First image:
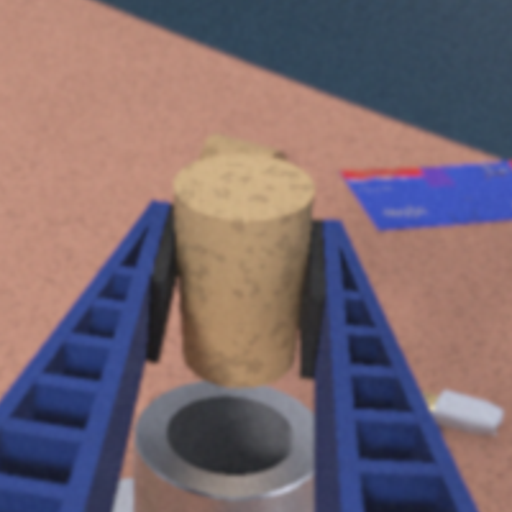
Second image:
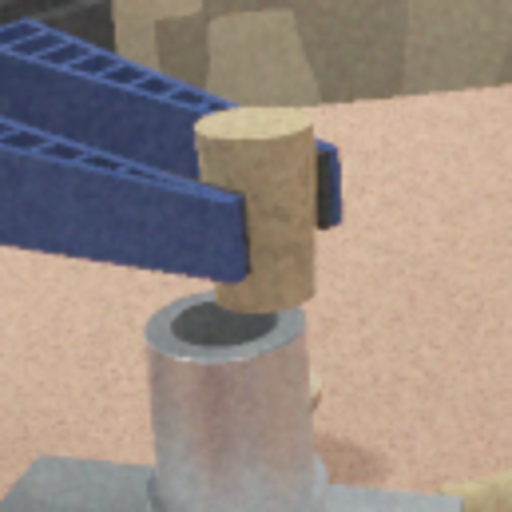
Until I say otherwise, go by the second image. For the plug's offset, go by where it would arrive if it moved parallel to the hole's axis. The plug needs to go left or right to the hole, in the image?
Left
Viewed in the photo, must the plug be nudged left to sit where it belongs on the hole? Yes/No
Yes
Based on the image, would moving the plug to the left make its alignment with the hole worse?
No
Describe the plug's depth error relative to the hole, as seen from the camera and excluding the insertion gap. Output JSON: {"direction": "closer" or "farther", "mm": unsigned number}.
{"direction": "closer", "mm": 7.4}
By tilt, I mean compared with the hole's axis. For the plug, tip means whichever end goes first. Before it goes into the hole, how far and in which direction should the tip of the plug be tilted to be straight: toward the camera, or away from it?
3° away from the camera
